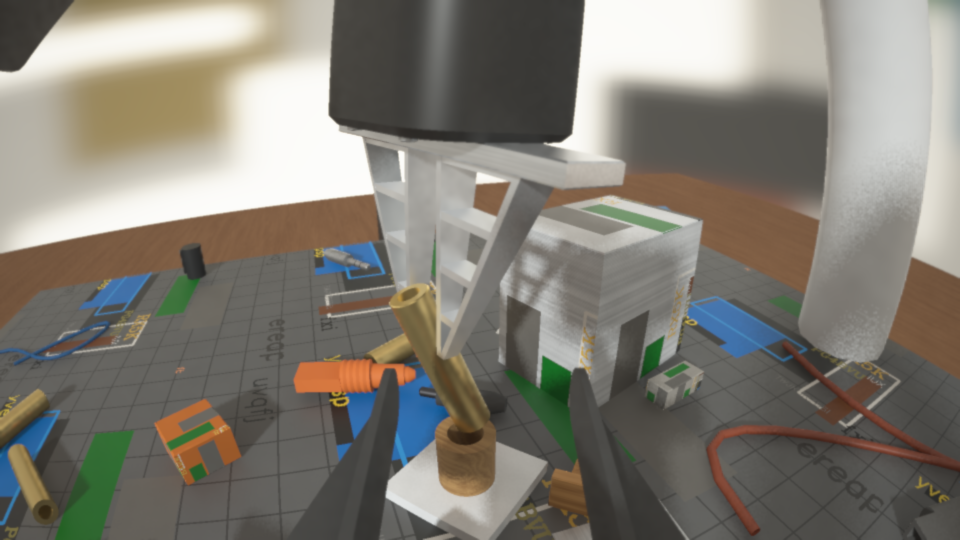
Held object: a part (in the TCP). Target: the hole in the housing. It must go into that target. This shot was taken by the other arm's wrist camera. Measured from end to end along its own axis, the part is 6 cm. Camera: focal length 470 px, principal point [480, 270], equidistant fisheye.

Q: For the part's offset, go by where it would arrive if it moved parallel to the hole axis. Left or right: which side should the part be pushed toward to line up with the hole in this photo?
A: left
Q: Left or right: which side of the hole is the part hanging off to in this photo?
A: right
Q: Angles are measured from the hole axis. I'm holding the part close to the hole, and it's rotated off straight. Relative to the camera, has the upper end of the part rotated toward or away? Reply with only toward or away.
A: toward
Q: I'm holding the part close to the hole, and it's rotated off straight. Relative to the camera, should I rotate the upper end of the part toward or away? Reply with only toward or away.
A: away
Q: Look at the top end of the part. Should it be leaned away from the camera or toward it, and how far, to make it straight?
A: Away from the camera, 2 degrees
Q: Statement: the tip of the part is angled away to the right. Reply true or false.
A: true
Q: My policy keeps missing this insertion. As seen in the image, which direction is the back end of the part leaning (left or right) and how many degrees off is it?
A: Left, 20 degrees
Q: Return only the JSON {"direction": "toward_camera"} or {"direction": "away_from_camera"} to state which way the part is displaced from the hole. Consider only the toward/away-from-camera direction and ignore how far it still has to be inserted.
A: {"direction": "away_from_camera"}
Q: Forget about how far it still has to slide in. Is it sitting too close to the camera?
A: No
